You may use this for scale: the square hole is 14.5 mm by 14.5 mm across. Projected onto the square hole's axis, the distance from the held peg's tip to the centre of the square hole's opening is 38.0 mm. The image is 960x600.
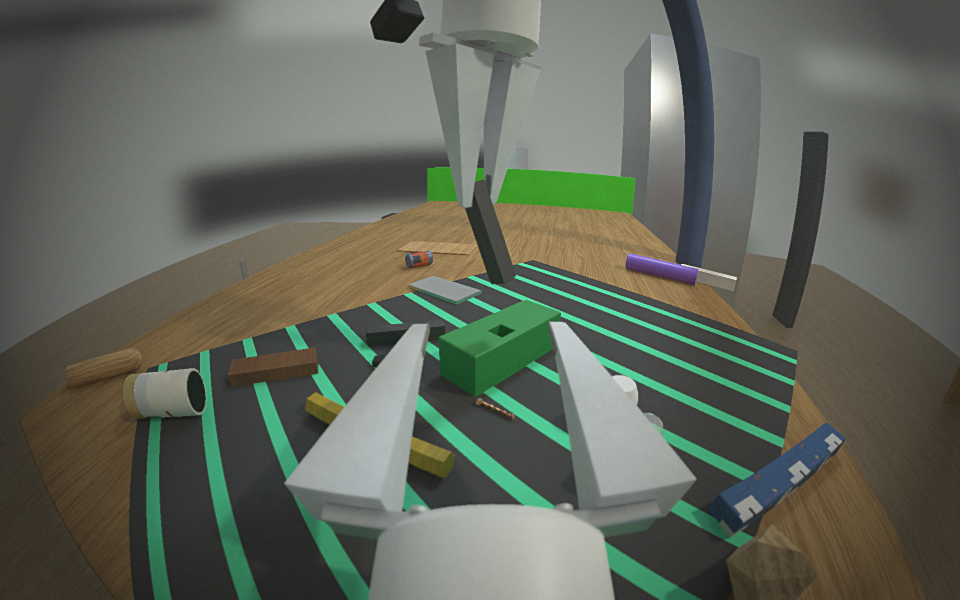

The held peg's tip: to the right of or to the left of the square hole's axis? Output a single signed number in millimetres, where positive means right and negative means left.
+1

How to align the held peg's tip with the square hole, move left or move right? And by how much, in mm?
1 mm left

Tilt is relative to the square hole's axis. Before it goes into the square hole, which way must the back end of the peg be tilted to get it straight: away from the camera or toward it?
The back end must be tilted 4° toward the camera.

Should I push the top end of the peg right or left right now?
Right

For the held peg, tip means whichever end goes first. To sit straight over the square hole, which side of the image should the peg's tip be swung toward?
Left

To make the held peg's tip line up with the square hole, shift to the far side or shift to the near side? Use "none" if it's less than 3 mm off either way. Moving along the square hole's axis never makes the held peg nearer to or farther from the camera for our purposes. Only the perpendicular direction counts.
none
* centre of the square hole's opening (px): [501, 330]
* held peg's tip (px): [503, 280]
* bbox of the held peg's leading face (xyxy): [492, 277, 515, 284]
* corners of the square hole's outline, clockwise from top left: [486, 330], [500, 323], [515, 330], [501, 337]
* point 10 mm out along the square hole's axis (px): [501, 317]
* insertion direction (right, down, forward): [-0.01, 0.93, 0.37]
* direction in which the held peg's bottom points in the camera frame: [0.32, 0.91, 0.27]
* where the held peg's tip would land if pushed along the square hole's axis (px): [501, 330]
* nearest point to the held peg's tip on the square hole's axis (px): [502, 280]
